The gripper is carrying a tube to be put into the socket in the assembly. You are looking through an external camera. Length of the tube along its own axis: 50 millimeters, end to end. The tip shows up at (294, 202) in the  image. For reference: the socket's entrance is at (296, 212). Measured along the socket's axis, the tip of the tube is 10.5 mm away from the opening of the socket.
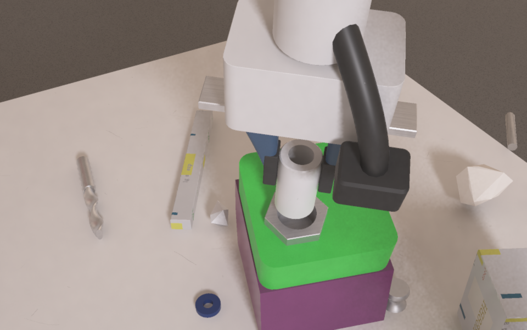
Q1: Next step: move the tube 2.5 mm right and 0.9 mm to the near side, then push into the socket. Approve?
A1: Not yet. Swing the tube's tail end 2° to the near side, pivoting on its tip. Then make that move, and slide it straight in.

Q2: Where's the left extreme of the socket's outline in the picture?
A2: (277, 209)

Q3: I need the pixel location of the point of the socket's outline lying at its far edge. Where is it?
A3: (299, 195)

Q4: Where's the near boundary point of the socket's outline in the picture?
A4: (294, 229)

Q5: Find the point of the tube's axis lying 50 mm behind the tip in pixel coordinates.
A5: (301, 154)

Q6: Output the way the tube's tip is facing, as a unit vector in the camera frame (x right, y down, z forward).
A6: [-0.04, 0.63, 0.78]

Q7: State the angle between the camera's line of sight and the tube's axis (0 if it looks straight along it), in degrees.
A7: 36°

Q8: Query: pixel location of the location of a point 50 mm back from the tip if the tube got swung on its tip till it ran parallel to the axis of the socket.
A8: (300, 157)

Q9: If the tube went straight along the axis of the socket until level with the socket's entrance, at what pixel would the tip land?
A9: (293, 210)
